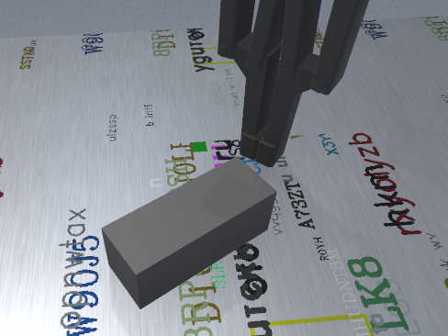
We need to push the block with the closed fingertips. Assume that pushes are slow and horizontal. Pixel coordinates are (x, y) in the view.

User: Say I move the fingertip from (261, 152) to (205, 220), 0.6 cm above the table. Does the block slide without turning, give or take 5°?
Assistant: Yes
